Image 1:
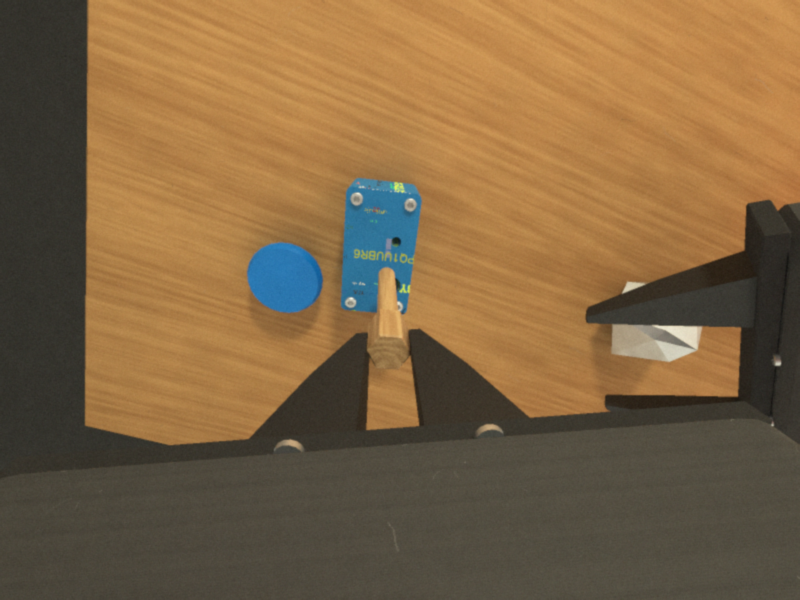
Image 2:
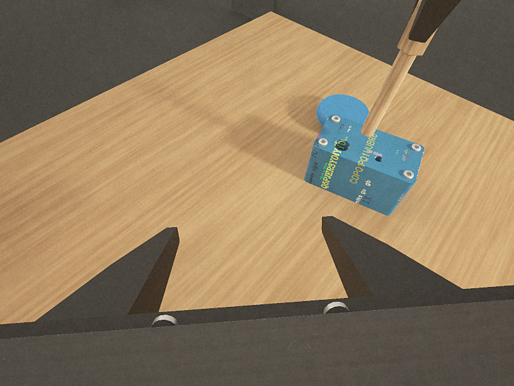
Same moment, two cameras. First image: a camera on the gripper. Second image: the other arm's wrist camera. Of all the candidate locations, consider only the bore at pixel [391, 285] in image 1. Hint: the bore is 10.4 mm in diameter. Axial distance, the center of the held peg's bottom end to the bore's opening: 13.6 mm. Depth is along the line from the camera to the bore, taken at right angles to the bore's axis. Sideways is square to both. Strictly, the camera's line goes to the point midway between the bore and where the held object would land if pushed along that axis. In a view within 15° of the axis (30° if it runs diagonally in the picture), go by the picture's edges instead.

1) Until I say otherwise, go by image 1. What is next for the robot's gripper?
Tilt the held peg's rear end 2 degrees away from the camera, pivoting on its tip. Shift the held peg 2.5 mm right and 11.6 mm away from the camera. Then slide it straight in.
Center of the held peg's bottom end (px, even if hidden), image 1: [386, 274]
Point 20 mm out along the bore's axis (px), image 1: [391, 301]
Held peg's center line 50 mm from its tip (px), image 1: [387, 318]
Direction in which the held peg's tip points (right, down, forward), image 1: [-0.05, -0.39, 0.92]
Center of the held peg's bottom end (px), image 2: [366, 132]
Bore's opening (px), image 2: [342, 145]
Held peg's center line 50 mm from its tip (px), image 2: [405, 58]
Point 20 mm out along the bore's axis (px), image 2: [350, 121]
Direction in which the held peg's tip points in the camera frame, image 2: [-0.08, 0.55, 0.83]
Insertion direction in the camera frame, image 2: [-0.04, 0.58, 0.82]
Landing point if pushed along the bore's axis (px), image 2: [360, 147]
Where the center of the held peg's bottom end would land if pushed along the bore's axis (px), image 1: [386, 265]
